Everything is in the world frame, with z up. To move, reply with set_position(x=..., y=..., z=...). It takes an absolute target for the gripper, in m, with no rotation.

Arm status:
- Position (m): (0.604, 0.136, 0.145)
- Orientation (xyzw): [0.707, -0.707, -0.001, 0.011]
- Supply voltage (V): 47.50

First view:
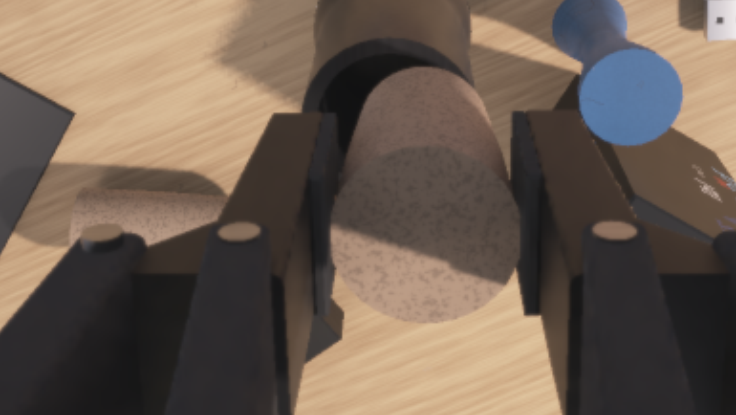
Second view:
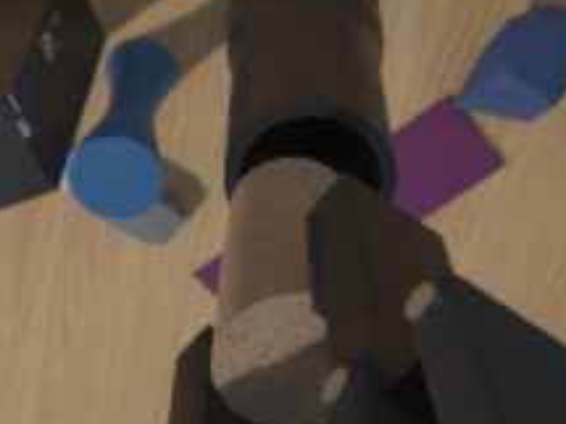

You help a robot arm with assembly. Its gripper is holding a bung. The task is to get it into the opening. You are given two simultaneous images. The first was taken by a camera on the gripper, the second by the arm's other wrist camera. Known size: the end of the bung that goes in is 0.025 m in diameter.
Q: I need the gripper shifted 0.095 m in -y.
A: set_position(x=0.604, y=0.041, z=0.145)

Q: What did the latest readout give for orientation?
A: [0.707, -0.707, -0.001, 0.011]
